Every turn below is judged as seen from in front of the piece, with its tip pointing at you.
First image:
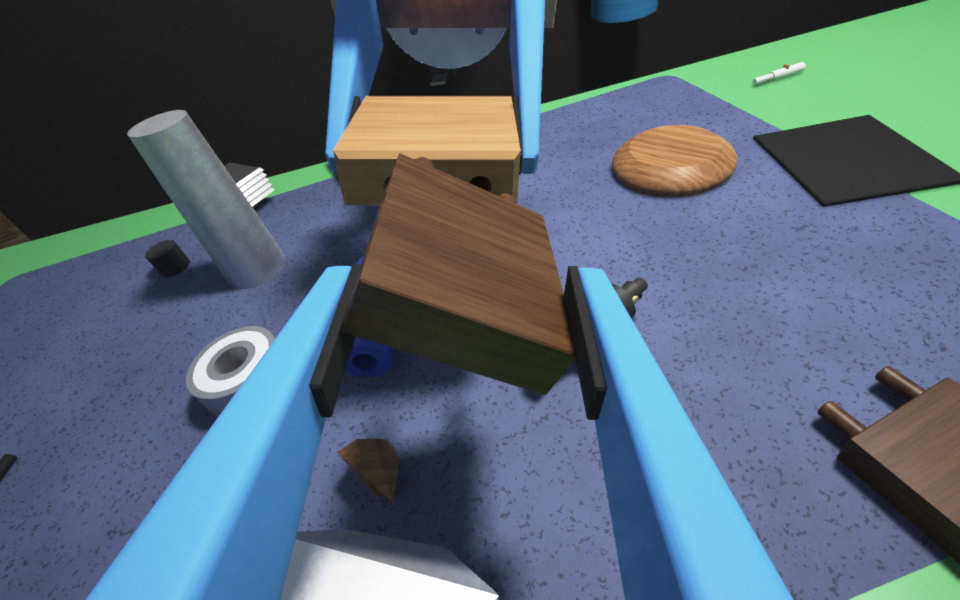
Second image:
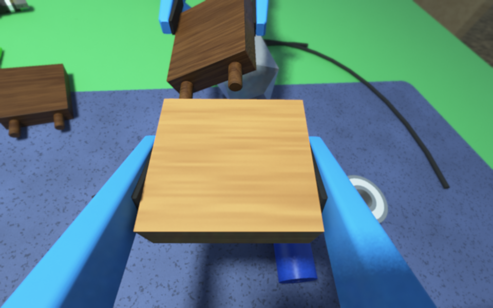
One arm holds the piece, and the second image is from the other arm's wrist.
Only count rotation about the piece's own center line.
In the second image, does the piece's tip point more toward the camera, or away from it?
toward

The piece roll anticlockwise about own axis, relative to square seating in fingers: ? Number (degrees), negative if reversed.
25

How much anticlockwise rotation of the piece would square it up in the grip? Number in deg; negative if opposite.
-25
